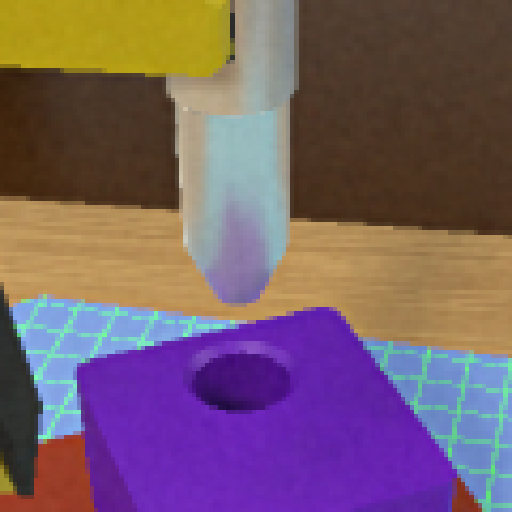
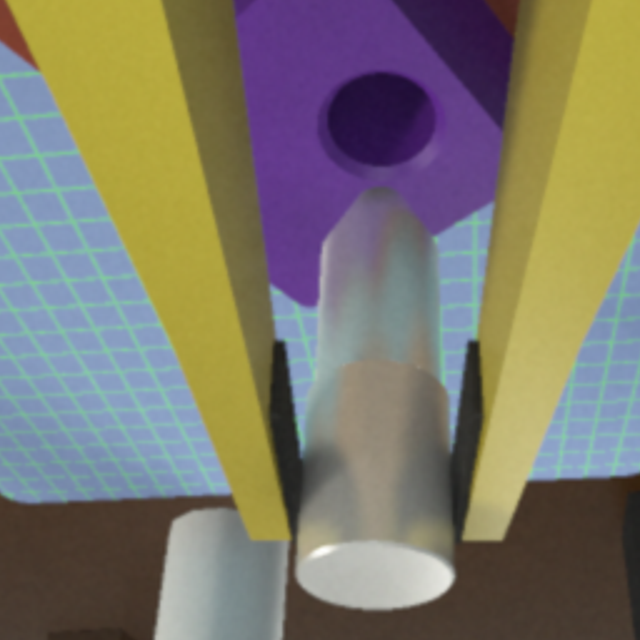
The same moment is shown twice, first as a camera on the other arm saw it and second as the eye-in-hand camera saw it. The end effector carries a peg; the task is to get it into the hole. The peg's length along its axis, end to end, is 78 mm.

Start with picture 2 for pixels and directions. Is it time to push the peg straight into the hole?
Yes. It's lined up and straight, so guide it straight in.
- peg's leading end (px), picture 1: [238, 292]
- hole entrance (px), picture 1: [241, 374]
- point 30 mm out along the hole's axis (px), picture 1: [238, 258]
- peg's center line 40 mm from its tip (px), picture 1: [232, 114]
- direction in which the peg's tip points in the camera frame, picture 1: [0.00, 0.73, 0.69]
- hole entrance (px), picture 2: [381, 128]
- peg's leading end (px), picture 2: [381, 206]
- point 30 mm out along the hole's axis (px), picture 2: [381, 240]
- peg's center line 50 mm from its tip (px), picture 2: [377, 425]
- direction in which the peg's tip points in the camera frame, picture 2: [0.01, -0.90, 0.44]
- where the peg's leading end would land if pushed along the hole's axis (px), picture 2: [381, 128]
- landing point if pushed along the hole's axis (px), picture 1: [241, 374]
